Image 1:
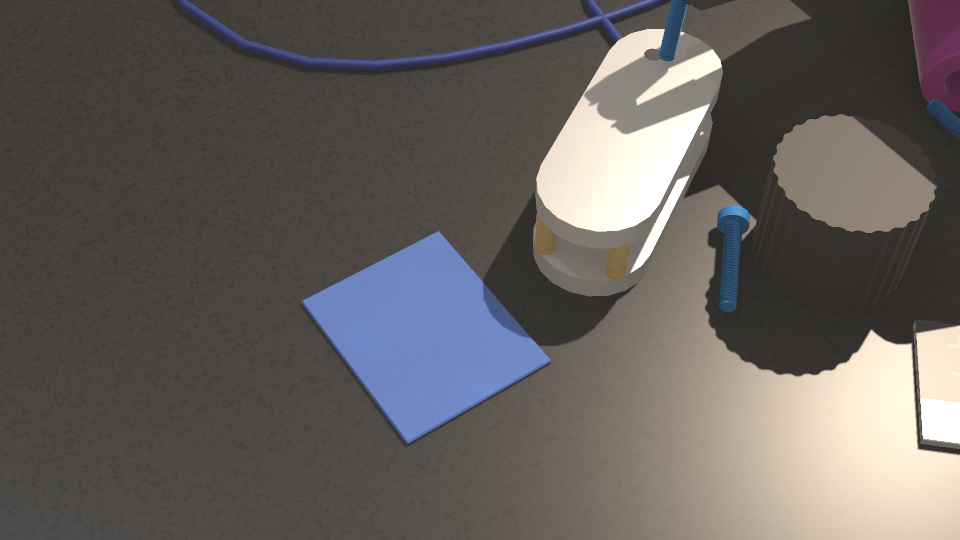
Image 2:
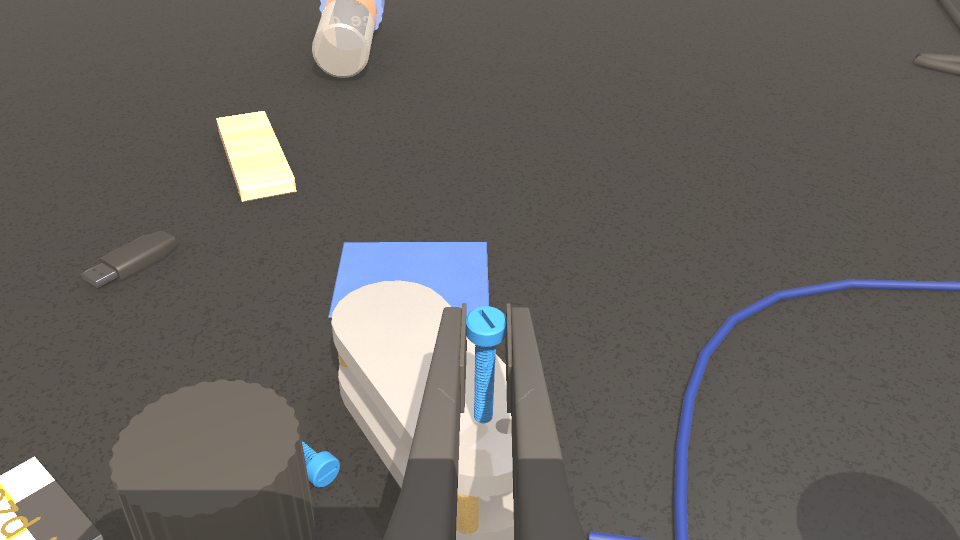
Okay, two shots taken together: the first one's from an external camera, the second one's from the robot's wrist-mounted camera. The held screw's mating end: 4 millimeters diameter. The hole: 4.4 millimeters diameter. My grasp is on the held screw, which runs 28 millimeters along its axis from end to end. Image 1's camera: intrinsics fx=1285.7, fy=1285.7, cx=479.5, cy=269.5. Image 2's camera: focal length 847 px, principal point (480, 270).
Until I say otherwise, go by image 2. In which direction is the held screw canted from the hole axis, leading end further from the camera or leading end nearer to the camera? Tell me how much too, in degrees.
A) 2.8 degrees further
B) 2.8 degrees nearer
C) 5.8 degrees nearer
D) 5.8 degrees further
D

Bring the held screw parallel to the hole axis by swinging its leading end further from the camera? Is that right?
No

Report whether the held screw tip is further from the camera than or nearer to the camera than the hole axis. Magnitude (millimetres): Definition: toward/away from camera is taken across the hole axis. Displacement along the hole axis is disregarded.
Nearer, 0.2 mm
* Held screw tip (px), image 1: (666, 56)
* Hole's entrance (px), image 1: (653, 54)
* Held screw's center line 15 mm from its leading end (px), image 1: (678, 5)
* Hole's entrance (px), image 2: (506, 426)
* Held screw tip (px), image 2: (483, 416)
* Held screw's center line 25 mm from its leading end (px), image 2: (486, 331)
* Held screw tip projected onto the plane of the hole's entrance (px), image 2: (483, 426)
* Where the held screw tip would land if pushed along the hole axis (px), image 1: (665, 65)

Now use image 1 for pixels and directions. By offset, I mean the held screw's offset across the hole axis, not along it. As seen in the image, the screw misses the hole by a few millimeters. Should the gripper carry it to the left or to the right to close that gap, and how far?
To the left, 3.3 mm

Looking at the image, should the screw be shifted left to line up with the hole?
Yes

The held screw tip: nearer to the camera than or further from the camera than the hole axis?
Nearer

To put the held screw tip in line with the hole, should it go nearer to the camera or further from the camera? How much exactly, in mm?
Further, 3.4 mm
